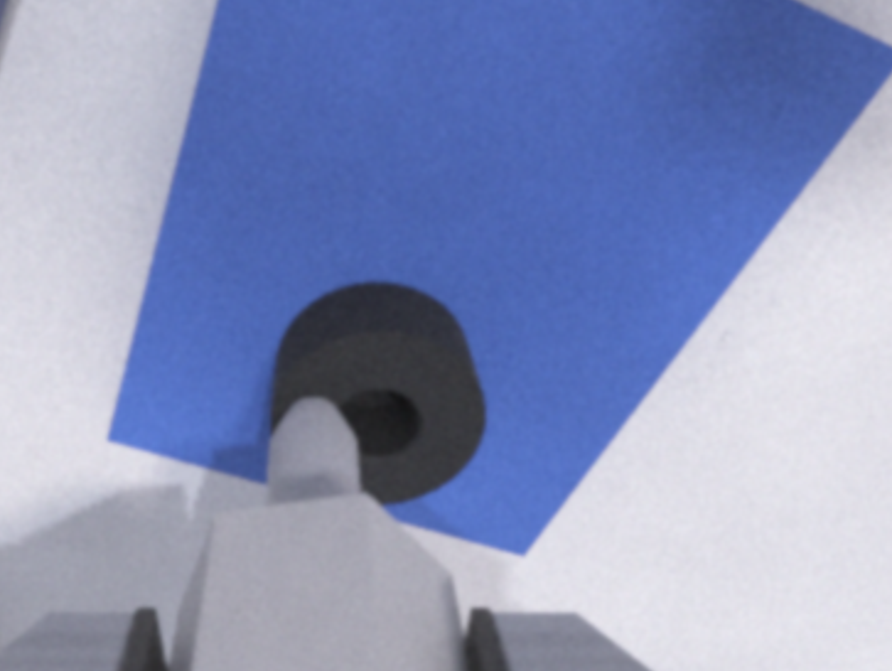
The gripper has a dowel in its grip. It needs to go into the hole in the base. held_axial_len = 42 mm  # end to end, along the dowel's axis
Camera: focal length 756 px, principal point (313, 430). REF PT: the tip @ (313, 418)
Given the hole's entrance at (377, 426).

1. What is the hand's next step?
Shift the dowel 7.0 mm right and 1.5 mm to the far side. Then guide it straight in.
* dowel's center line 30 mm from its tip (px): (313, 647)
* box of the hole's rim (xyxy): [335, 391, 420, 459]
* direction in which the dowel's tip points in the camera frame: [0.00, -0.60, 0.80]
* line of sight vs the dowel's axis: 36.0°

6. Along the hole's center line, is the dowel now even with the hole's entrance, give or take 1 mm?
yes
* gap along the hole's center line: 0.2 mm
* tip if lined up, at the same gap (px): (377, 427)
